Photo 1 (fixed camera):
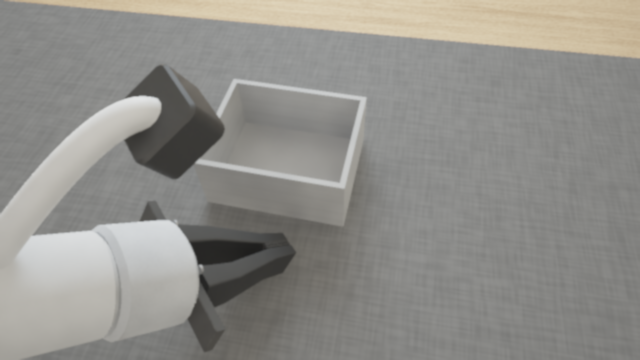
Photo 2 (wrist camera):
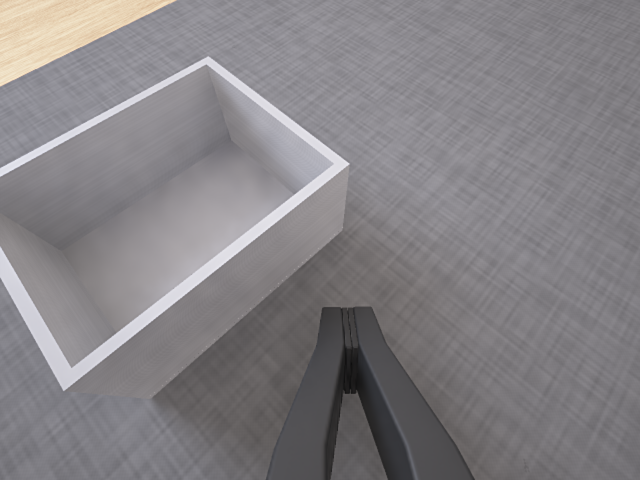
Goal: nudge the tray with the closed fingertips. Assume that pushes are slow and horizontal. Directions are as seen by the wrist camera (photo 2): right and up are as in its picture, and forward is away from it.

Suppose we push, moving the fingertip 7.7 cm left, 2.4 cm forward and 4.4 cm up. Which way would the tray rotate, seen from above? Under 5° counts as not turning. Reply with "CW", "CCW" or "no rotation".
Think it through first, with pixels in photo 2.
The push goes from [346, 329] to [179, 222].
In photo 2, it goes mostly left.
The center of mass is at [186, 221]. Projected to the push's height, it's at [192, 230].
The push's line passes through the center of mass.
Pushing left, through the center of mass, slides it with almost no turn.
Answer: no rotation

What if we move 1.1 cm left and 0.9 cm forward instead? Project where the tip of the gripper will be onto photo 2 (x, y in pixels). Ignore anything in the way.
[320, 324]

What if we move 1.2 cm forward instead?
[344, 321]

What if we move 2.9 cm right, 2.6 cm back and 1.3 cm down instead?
[444, 391]

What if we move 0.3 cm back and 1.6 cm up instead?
[346, 291]

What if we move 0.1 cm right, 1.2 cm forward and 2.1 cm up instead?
[346, 274]

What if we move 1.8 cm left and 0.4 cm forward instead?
[302, 326]
